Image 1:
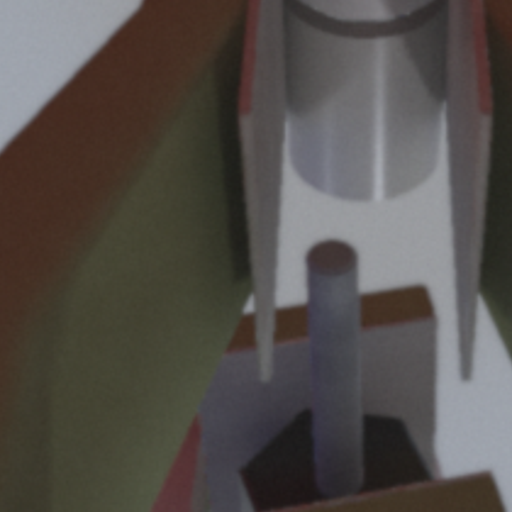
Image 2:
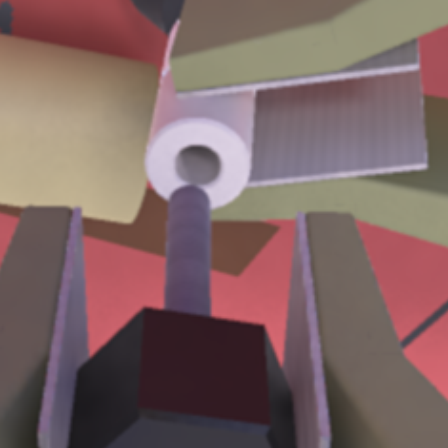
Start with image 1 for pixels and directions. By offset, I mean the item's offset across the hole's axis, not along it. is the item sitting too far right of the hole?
no
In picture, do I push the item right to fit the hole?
Yes
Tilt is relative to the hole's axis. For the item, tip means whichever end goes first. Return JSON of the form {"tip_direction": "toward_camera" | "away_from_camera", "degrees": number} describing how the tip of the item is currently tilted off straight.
{"tip_direction": "away_from_camera", "degrees": 4}
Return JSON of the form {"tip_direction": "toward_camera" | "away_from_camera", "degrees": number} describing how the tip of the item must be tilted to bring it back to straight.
{"tip_direction": "toward_camera", "degrees": 4}
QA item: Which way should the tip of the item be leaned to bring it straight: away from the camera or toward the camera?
The tip should be leaned 4° toward the camera.
